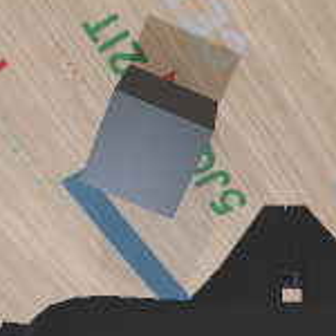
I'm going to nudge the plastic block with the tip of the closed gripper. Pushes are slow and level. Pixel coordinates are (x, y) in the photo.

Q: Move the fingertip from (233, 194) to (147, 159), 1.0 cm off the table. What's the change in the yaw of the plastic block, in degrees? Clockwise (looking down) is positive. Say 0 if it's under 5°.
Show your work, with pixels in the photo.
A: In the photo, it goes mostly left.
The center of mass is at (150, 140). Projected to the push's height, it's at (152, 134).
The push's line passes below the center of mass.
Pushing left, below the center of mass, turns it clockwise.
Answer: 44
